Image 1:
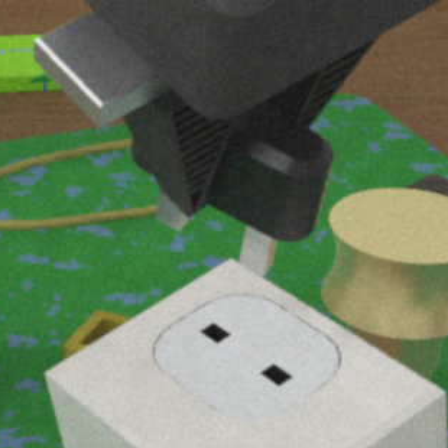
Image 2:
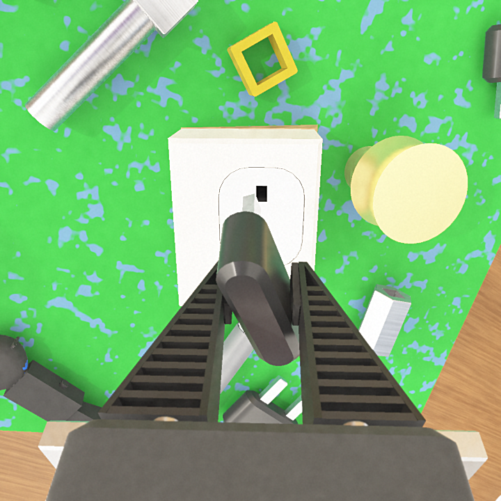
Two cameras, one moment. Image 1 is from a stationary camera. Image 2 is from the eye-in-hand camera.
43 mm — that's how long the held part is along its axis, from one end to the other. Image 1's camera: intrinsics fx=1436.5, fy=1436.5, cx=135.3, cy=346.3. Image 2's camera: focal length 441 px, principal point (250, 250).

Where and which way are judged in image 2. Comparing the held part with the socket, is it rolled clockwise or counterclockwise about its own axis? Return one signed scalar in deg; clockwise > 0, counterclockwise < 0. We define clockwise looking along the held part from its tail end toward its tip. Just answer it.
-19

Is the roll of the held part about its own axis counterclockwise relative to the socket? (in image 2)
Yes

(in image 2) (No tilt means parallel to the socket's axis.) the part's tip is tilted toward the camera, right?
yes

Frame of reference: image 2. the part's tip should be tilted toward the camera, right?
no

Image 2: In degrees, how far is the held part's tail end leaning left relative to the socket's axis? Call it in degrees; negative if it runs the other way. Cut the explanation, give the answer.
0

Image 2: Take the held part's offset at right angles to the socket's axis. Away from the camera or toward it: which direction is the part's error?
Toward the camera.

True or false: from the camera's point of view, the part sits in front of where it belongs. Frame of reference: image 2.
True

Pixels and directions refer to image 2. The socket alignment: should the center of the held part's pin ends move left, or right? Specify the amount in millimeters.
Left, 0.5 mm

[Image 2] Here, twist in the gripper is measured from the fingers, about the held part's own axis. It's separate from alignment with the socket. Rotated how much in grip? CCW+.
+19°

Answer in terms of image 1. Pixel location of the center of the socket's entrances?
(245, 353)

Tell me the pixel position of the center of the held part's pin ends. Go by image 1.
(213, 243)

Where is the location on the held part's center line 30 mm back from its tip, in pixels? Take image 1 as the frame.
(228, 153)

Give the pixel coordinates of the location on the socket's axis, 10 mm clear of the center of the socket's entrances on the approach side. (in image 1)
(240, 321)

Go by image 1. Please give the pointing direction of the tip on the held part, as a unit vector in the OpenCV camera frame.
[-0.06, 0.56, 0.82]

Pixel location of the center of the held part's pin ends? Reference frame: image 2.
(262, 226)

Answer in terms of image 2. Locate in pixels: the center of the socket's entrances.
(261, 220)

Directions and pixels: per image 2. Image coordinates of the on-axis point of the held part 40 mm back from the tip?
(262, 316)

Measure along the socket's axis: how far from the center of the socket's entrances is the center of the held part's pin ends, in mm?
28.8 mm

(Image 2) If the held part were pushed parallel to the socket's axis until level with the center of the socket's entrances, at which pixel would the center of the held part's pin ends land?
(262, 203)

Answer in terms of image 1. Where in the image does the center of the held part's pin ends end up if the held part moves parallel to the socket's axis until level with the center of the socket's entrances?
(227, 339)

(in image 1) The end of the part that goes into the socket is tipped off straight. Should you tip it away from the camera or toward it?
toward

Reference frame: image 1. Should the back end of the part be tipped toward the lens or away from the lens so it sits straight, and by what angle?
Away from the lens, 16°

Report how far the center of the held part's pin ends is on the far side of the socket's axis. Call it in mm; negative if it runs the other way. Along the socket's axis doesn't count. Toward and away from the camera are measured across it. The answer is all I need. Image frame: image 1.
6.1

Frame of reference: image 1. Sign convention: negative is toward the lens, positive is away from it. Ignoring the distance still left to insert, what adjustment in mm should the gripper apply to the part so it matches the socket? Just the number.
-6.1
